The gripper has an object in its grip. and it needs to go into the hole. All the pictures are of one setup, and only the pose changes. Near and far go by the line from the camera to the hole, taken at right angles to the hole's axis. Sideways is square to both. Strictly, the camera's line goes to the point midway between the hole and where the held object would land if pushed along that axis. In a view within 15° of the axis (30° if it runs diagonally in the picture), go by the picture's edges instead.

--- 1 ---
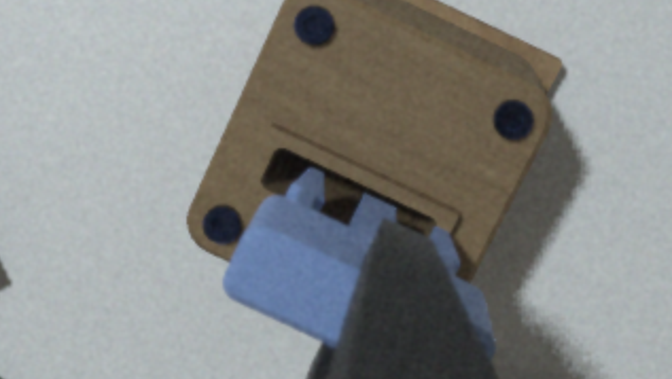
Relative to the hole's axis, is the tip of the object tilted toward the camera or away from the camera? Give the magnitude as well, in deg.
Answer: 3.6 deg away

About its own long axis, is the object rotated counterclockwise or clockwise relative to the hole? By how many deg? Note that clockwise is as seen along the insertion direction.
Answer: 0.0 deg

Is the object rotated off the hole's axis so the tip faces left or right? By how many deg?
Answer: 1.2 deg left

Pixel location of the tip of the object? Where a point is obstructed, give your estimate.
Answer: (372, 216)

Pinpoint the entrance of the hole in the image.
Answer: (348, 203)

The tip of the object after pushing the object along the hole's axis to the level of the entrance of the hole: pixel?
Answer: (372, 213)

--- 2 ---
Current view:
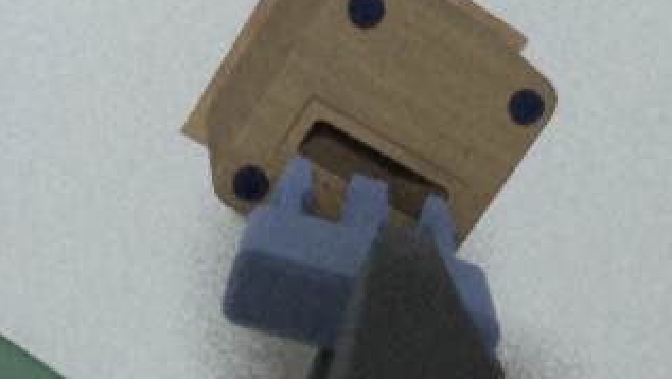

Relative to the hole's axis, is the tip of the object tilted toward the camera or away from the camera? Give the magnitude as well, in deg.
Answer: 10.3 deg away

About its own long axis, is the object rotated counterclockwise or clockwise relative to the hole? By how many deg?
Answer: 16.3 deg counterclockwise

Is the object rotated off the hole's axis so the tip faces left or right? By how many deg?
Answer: 7.0 deg right

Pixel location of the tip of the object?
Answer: (364, 194)

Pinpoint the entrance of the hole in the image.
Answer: (374, 172)

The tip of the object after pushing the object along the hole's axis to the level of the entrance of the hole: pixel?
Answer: (346, 155)

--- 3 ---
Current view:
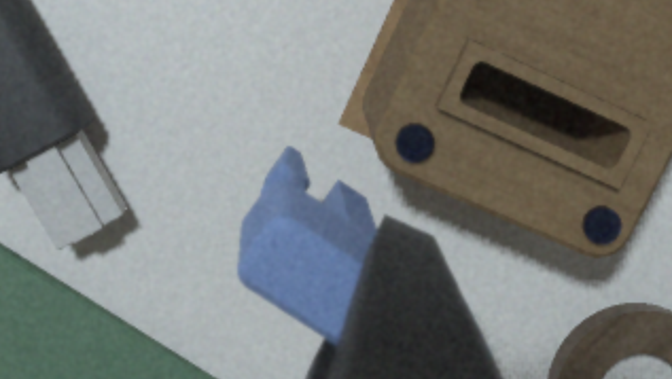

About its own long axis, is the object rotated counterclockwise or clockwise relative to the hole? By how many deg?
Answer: 10.9 deg clockwise

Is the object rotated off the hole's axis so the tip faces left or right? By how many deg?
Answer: 1.2 deg left

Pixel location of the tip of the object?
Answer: (341, 203)

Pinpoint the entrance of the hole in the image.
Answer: (546, 115)

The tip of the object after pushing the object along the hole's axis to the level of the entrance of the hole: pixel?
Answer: (340, 196)

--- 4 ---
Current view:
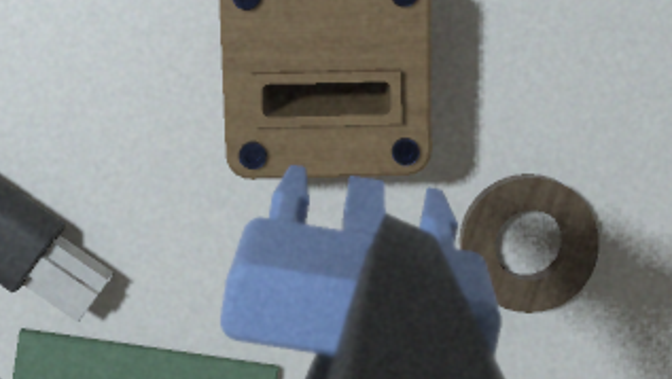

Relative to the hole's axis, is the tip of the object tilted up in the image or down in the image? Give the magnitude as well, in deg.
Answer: 0.0 deg

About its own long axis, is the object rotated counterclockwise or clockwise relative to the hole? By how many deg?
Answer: 10.6 deg clockwise

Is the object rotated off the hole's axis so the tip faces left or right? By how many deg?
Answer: 2.3 deg right

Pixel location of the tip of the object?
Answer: (363, 195)

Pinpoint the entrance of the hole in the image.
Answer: (326, 99)

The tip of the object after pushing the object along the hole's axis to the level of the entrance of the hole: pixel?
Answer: (352, 97)

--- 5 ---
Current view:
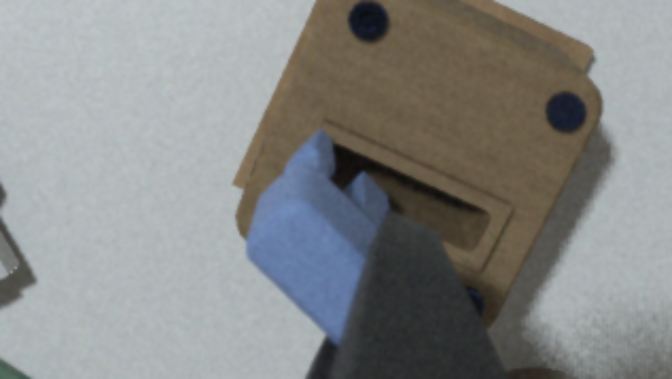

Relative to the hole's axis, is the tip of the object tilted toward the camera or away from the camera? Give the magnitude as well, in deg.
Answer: 0.8 deg away

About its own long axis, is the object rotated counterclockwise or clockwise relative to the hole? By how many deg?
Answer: 21.3 deg clockwise

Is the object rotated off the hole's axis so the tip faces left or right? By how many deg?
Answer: 0.9 deg left

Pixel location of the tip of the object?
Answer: (361, 195)

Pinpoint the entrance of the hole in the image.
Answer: (403, 198)

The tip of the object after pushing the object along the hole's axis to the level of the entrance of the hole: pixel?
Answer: (361, 190)
